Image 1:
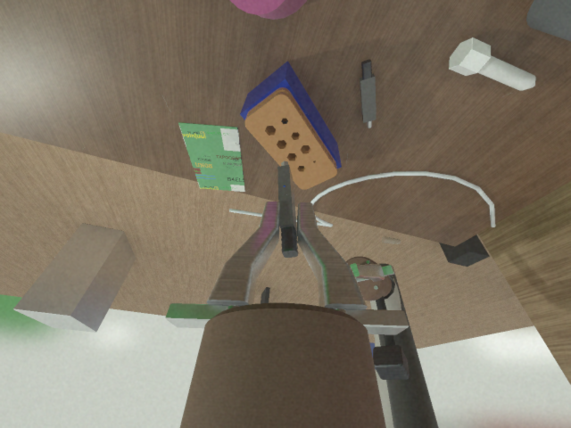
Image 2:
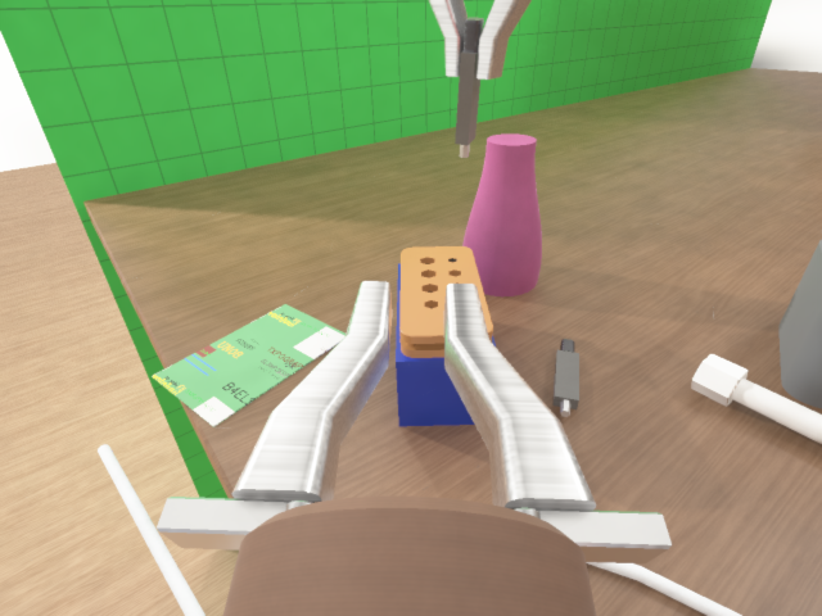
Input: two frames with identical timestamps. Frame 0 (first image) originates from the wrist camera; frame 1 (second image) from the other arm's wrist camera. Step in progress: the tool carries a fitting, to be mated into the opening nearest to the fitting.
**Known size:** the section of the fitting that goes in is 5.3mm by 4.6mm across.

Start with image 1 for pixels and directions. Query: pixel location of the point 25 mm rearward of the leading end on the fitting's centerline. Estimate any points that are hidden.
[286, 192]
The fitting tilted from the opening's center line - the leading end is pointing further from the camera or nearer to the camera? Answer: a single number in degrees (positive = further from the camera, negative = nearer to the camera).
-4
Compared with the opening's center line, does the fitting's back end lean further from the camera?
Yes
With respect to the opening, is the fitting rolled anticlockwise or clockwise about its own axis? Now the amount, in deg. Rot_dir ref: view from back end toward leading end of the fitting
Unclear from this view: probably between 43° clockwise and 4° clockwise. I'd look again from closer, or from another side.
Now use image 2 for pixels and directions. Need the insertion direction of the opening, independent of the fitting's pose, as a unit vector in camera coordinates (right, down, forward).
[0.02, 0.84, 0.54]
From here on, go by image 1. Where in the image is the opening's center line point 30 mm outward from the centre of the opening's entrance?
[282, 140]
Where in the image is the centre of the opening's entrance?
[284, 121]
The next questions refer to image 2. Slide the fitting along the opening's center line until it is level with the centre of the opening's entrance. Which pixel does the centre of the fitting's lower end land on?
[460, 259]
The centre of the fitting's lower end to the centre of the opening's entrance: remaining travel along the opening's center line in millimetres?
63.8 mm
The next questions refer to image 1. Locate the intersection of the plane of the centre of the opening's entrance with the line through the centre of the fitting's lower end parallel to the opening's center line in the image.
[288, 117]
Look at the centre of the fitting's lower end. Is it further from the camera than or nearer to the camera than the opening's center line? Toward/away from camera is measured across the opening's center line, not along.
Nearer
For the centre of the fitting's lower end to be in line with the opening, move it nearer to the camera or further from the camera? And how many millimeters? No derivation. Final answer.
3.7 mm further
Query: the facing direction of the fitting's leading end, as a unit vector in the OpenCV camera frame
[-0.04, -0.82, 0.58]
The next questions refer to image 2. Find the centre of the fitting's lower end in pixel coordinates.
[464, 156]
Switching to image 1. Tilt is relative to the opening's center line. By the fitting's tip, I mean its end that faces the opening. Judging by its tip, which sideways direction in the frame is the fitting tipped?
Left
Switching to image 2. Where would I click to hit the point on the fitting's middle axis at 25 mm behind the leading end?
[467, 109]
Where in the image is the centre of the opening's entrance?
[452, 260]
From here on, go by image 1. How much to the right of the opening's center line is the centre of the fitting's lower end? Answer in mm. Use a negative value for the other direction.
3.2
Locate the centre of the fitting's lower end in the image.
[284, 163]
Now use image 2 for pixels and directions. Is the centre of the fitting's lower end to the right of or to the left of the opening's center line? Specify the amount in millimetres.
4.8 mm right
